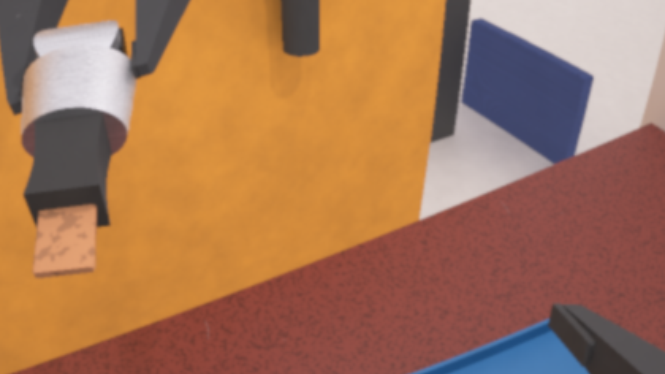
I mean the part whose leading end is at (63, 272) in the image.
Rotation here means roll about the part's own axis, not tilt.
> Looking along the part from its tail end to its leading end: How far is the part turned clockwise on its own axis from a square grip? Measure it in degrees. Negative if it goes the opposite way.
-10
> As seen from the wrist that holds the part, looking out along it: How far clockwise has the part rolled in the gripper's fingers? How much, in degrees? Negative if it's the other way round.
-10
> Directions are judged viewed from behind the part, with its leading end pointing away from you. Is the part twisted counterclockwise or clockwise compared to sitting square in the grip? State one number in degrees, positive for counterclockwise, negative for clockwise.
10
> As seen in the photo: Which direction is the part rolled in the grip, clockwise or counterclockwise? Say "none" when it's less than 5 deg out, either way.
Clockwise
